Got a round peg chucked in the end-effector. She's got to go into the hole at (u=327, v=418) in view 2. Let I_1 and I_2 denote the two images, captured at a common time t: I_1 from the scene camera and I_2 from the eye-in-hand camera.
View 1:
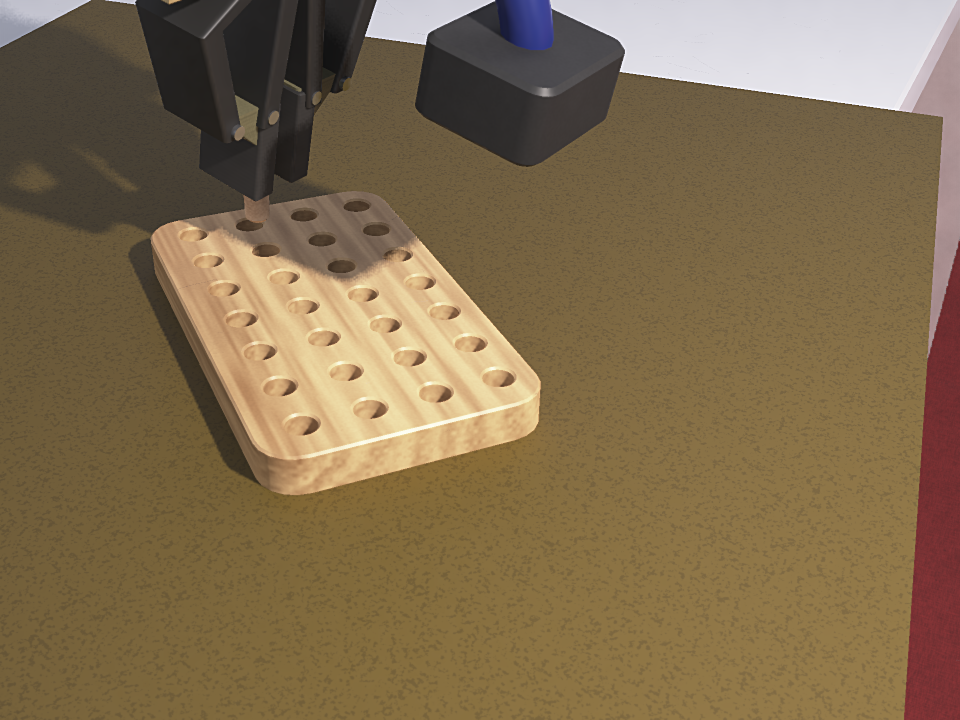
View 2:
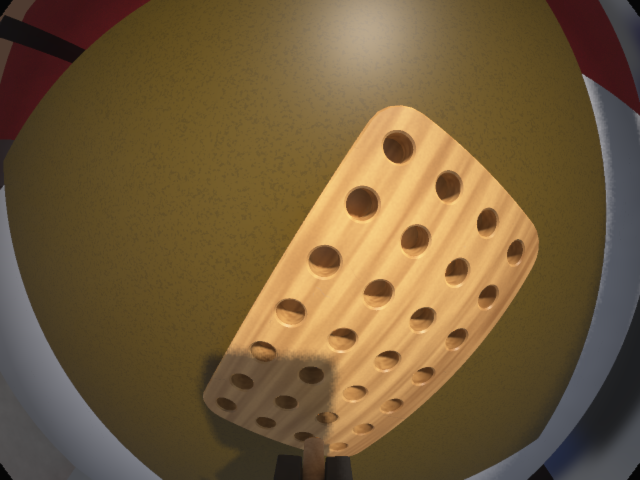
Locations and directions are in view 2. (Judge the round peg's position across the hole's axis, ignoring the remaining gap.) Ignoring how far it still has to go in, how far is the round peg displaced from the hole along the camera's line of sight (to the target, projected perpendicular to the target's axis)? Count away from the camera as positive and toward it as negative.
+7.6 mm
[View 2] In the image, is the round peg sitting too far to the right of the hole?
No
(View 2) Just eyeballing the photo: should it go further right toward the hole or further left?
It should go further right.
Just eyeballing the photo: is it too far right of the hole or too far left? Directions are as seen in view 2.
It's too far left.
